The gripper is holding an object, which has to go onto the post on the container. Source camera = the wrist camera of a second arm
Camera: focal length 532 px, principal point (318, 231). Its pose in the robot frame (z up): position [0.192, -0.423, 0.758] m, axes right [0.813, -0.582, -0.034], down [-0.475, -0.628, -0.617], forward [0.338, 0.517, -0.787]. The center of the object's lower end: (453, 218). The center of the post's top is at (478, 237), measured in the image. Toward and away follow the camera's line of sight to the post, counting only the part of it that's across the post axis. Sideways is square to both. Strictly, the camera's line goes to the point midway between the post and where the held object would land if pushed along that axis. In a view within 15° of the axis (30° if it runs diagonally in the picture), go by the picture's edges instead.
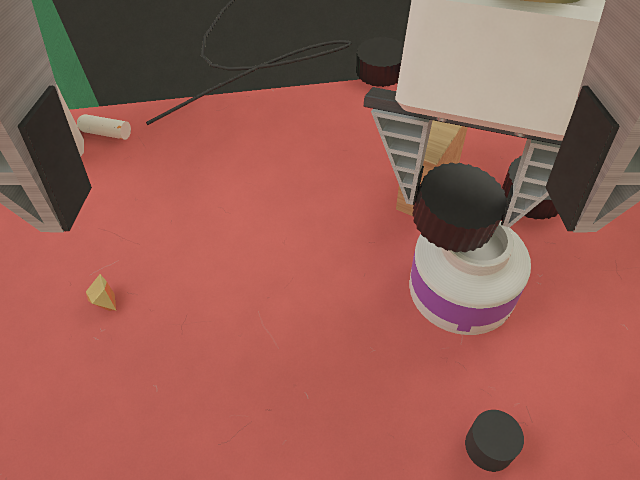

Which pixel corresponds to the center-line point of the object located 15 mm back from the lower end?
(460, 200)
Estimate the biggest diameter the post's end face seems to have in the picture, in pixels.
69 px
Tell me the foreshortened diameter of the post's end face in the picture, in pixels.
51 px
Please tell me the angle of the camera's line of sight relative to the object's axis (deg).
41°
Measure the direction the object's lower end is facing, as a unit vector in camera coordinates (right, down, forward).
[-0.06, 0.59, 0.81]
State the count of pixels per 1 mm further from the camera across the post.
1.4
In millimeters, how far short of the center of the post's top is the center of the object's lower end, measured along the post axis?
11 mm
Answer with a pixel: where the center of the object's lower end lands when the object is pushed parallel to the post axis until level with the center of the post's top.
(449, 230)
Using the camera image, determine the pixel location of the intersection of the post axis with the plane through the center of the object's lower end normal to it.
(482, 225)
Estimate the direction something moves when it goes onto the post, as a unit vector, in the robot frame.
[0.00, 0.00, -1.00]
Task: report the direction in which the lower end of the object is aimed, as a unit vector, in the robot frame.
[-0.06, 0.08, -0.99]
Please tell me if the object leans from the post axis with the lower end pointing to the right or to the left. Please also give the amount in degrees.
left, 6°
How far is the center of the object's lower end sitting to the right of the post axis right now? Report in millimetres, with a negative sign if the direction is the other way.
-16
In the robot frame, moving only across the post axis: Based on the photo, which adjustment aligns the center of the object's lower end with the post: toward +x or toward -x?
+x
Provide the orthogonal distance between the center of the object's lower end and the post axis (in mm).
16 mm
